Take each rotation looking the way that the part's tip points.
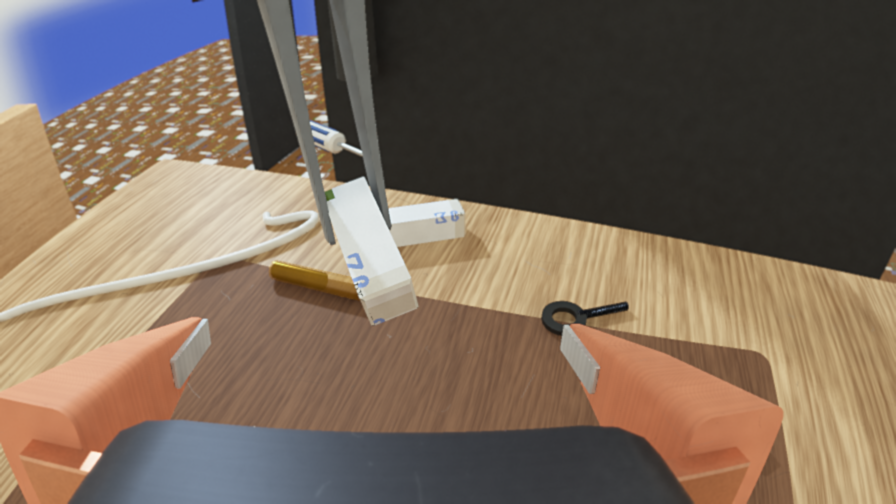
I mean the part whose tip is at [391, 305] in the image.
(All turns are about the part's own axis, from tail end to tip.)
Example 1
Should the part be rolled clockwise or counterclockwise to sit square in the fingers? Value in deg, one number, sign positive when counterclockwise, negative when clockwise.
10
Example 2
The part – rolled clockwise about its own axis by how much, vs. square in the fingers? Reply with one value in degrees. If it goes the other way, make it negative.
10
